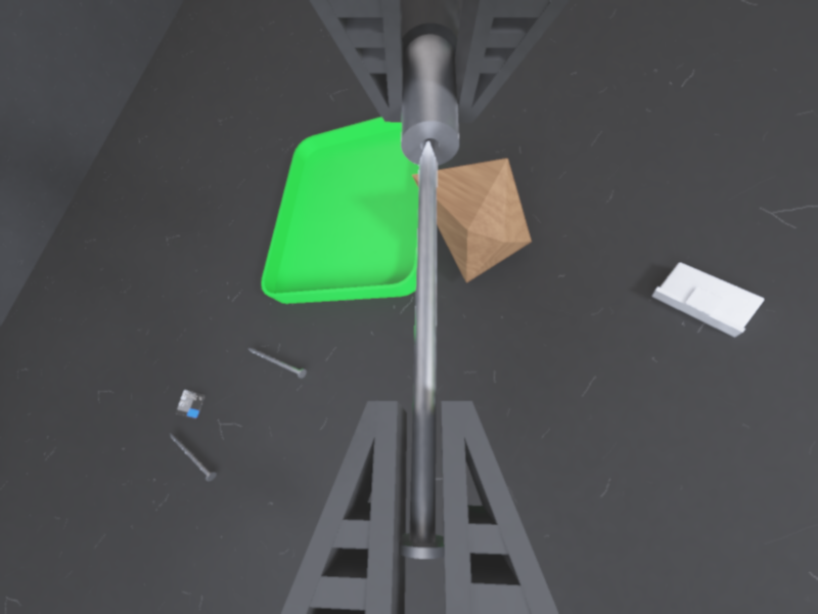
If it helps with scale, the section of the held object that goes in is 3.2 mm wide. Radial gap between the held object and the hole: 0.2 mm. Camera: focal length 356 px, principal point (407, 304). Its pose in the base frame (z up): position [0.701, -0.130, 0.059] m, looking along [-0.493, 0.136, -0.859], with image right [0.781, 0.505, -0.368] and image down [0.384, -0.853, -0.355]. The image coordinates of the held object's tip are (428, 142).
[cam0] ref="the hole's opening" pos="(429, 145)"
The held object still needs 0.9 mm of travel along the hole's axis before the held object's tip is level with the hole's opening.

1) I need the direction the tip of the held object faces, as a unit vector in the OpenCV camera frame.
[0.03, -0.93, 0.36]
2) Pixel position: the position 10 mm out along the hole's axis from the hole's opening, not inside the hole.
(430, 188)
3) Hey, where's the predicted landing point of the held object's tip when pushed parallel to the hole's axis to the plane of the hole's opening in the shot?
(428, 139)
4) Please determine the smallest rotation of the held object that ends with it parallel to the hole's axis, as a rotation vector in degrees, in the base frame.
[0, 0, 1]
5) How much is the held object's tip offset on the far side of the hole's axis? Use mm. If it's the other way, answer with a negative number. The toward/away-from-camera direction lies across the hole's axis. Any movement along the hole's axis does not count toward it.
-1.6
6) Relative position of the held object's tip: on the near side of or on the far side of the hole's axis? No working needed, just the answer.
near side
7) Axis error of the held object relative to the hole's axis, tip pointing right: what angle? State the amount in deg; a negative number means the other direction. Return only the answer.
1
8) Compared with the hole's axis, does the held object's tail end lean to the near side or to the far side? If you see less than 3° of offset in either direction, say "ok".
ok
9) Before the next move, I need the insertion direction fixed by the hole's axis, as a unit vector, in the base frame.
[-0.53, 0.85, 0.02]
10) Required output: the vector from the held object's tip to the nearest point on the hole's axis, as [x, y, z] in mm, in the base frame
[-0.2, -0.1, -1.6]
